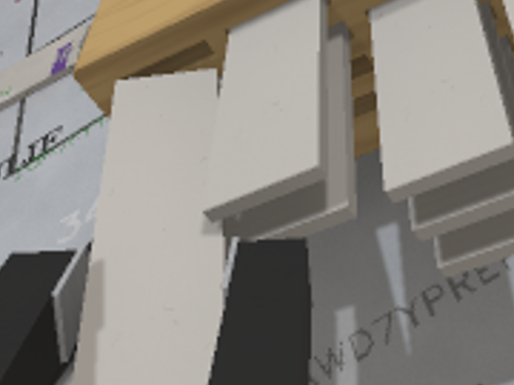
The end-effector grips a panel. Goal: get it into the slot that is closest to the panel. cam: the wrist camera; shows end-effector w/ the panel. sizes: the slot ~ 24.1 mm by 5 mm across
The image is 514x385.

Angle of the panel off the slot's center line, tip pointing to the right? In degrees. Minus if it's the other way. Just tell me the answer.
-6

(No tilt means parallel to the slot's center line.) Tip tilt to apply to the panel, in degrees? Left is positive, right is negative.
-6°

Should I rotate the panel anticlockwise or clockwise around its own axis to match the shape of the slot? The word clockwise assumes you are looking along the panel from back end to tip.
anticlockwise

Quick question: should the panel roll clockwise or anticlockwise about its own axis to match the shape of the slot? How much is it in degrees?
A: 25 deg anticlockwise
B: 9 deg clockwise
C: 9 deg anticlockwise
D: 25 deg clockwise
A
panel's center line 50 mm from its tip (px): [159, 241]

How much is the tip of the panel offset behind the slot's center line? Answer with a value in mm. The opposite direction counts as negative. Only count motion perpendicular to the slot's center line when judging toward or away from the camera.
0

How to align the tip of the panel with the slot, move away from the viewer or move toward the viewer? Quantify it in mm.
0 mm
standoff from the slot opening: 3 mm

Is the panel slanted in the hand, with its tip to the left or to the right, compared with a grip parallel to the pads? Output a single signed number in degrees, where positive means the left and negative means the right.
6

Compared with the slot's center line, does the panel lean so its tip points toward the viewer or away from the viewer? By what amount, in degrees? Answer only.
away, 6 deg

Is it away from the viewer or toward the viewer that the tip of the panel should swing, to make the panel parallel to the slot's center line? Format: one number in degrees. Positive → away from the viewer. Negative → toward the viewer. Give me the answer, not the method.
-6
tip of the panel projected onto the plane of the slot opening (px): [169, 70]
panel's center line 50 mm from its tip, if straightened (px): [123, 259]
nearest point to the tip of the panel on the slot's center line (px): [163, 78]
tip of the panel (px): [167, 80]
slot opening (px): [165, 68]
